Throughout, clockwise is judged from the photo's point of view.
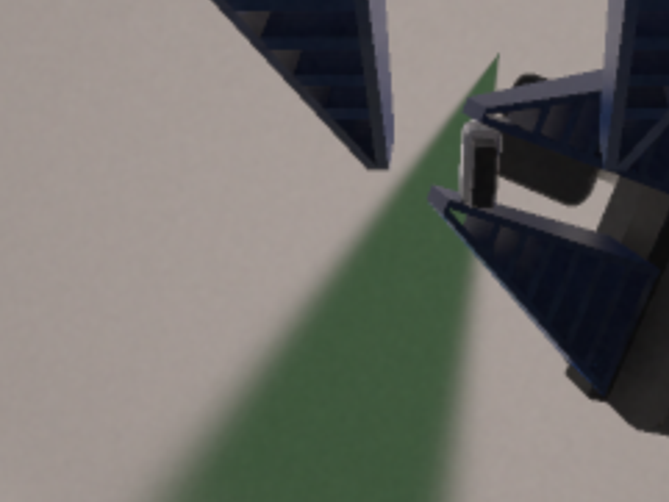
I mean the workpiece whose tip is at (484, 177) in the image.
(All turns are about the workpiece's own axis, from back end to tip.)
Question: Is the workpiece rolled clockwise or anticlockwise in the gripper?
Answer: anticlockwise
